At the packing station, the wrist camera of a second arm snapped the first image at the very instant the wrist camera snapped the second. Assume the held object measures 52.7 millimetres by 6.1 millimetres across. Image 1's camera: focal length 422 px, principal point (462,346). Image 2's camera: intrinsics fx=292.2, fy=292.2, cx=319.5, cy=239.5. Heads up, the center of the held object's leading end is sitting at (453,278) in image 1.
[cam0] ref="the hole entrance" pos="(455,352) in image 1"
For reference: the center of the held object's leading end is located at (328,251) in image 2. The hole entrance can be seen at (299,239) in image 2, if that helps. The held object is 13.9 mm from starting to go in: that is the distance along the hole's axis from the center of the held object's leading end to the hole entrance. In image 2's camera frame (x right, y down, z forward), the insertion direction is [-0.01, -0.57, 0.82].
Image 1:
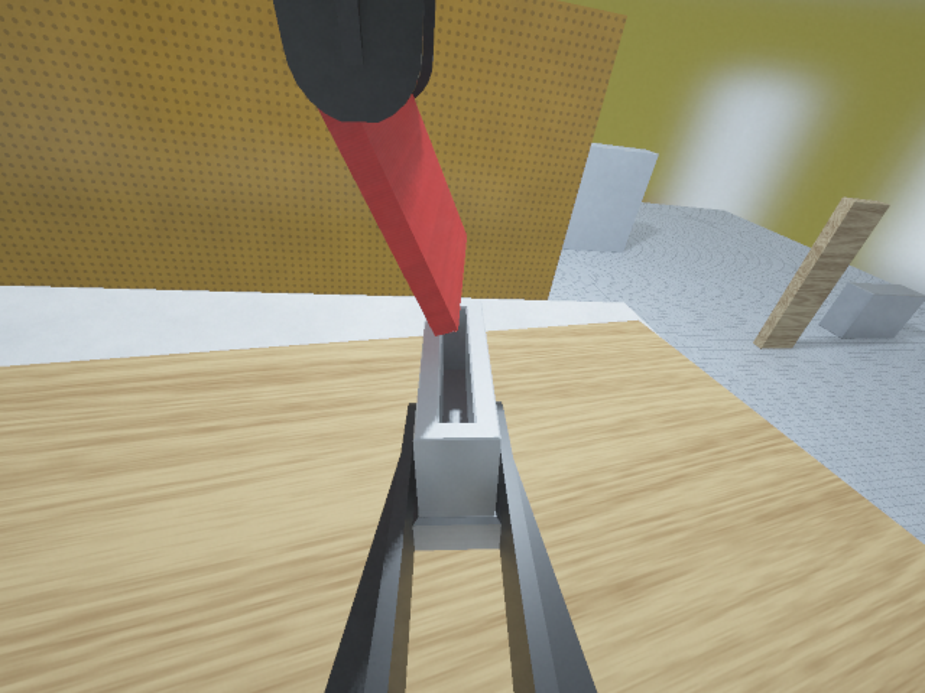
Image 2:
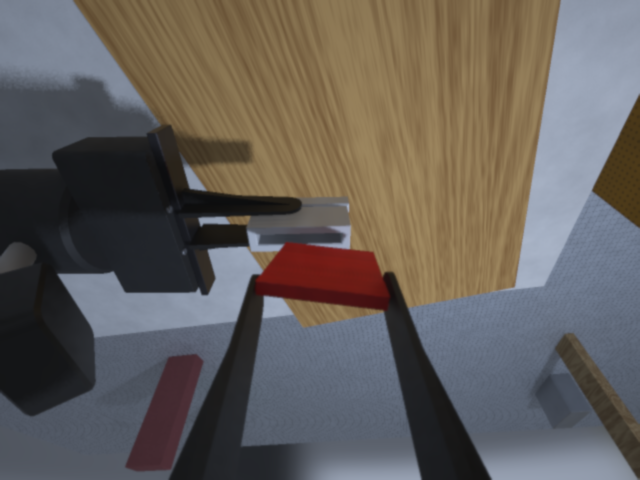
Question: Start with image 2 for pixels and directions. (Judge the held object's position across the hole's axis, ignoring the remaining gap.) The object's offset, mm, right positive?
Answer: 18.4 mm
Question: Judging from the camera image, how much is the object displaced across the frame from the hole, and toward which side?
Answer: 18.4 mm toward the right
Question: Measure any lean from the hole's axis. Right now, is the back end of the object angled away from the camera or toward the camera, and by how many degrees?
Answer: Toward the camera, 21 degrees
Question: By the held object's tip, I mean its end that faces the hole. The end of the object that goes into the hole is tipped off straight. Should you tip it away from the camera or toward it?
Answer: toward
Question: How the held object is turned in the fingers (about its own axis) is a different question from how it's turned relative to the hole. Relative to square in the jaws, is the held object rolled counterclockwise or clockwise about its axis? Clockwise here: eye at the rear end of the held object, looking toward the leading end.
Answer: Clockwise
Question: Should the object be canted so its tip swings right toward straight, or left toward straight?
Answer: Left
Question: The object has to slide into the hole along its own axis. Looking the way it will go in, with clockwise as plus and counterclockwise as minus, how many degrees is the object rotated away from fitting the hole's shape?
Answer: +6°
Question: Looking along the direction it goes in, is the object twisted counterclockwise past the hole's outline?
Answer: No.
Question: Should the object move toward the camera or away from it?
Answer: away
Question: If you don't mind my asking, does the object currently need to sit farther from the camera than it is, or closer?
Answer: farther
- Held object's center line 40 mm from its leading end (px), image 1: (393,140)
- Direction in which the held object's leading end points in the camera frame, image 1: [0.35, 0.73, 0.59]
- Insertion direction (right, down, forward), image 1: [-0.01, 0.84, 0.54]
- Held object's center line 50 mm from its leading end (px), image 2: (323,283)
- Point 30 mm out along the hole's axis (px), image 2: (296,269)
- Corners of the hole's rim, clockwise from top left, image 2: (256,235), (341,233), (341,243), (257,245)
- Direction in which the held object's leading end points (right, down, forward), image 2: [0.08, -0.24, 0.97]
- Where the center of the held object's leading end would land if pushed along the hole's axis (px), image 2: (328,238)
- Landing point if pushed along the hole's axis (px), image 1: (453,320)
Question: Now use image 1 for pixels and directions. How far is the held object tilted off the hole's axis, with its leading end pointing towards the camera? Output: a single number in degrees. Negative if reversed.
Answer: -5
